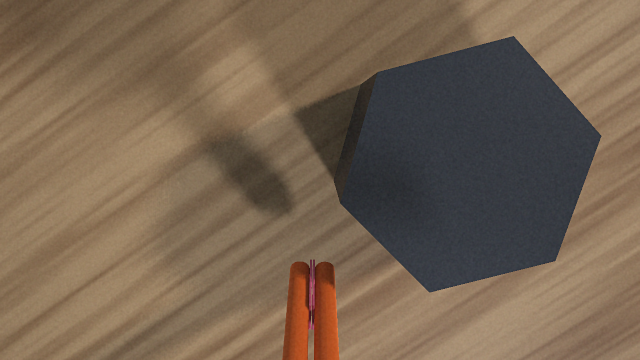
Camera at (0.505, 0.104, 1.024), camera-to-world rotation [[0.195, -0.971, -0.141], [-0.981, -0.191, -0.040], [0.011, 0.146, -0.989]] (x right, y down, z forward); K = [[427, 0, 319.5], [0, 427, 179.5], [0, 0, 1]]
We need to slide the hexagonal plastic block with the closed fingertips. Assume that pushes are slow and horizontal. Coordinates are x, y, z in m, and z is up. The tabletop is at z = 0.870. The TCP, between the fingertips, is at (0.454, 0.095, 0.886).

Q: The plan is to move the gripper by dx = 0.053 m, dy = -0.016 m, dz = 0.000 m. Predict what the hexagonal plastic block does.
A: It slides, and turns clockwise by about 35° (seen from above).

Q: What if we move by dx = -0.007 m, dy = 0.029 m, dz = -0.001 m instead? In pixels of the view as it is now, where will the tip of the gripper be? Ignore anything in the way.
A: (222, 274)
